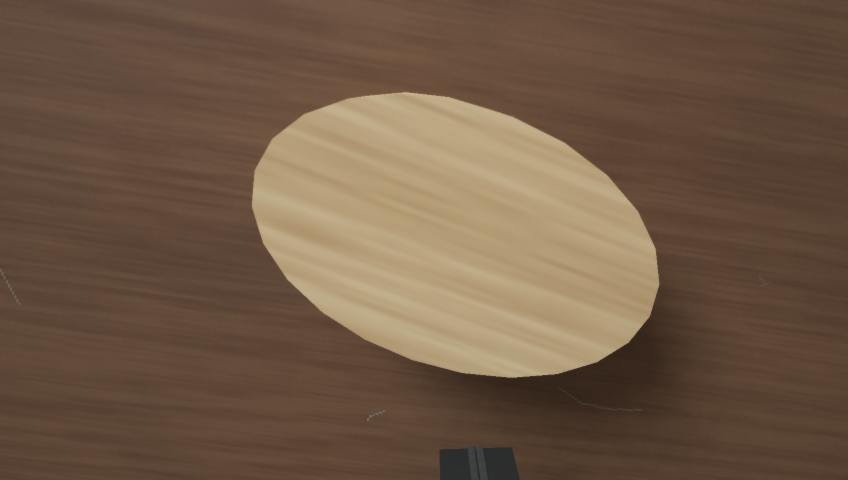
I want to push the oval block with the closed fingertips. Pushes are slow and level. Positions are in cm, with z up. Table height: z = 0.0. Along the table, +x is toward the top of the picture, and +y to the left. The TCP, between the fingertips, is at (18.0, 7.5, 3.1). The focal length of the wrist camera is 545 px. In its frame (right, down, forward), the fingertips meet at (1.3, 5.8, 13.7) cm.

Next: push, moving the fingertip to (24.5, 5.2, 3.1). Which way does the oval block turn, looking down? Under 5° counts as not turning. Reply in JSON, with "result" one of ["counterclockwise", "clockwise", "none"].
{"result": "counterclockwise"}
